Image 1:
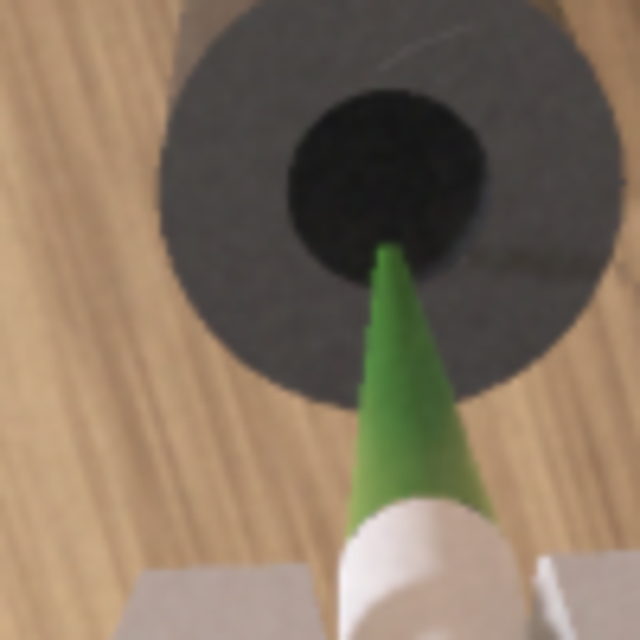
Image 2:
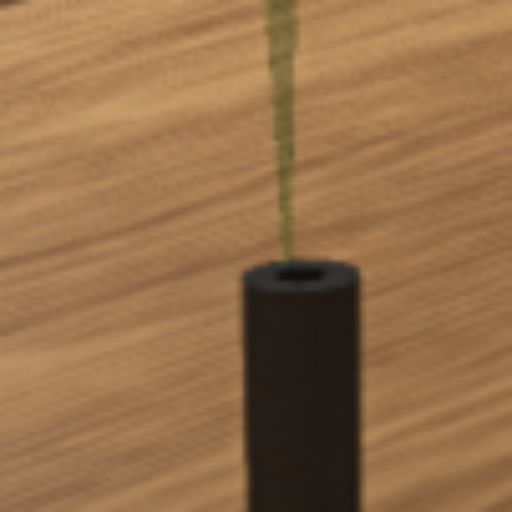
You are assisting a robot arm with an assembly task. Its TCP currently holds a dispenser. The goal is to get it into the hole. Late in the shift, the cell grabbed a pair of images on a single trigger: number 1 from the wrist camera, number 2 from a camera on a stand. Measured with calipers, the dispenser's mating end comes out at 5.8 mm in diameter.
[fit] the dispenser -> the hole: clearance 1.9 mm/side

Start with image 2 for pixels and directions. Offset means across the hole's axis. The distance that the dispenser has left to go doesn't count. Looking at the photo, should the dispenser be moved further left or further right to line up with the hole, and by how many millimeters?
Further right, 2.4 mm

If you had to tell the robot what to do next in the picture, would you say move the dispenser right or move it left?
I'd say move it right.

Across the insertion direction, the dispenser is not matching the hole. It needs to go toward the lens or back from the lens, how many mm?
Back from the lens, 1.4 mm.

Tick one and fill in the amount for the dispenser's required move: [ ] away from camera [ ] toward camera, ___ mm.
Away from camera, 1.4 mm
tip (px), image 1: (389, 256)
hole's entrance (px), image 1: (389, 190)
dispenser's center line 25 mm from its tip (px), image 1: (405, 386)
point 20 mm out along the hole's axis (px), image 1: (403, 279)
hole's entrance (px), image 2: (300, 275)
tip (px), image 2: (287, 266)
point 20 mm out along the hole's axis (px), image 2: (298, 168)
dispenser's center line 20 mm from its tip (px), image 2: (284, 159)
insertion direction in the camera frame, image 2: [0.07, 0.89, 0.44]
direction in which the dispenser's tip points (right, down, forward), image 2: [0.08, 0.89, 0.44]
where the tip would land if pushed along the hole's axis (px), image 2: (287, 277)
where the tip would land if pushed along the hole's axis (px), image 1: (388, 247)
